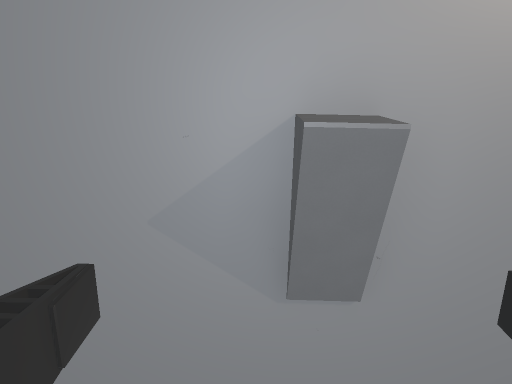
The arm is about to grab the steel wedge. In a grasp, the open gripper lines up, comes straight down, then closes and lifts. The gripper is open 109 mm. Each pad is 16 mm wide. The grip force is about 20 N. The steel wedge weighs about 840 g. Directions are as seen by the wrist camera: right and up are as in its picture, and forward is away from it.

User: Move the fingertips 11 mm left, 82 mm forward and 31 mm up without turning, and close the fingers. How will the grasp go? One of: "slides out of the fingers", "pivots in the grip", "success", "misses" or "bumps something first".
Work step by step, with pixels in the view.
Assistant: Open fingertips: (144, 184) and (368, 187)
Their height above the table: 19 mm
Way in: a finger hits the steel wedge at (387, 178).
Answer: bumps something first

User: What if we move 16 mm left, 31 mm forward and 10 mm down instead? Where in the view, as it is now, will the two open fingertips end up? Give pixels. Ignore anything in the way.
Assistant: (89, 297) and (398, 302)
